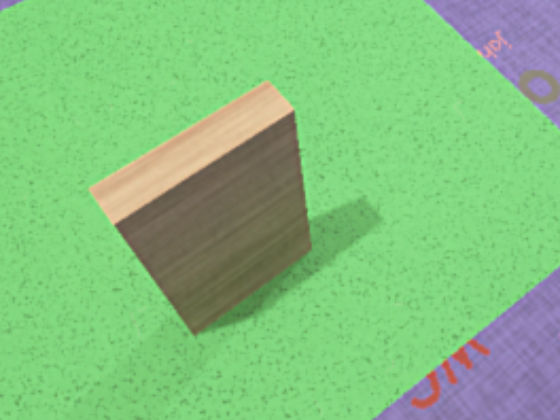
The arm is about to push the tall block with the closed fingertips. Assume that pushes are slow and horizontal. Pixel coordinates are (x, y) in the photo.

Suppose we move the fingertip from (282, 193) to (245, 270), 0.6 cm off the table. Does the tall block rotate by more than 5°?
Yes
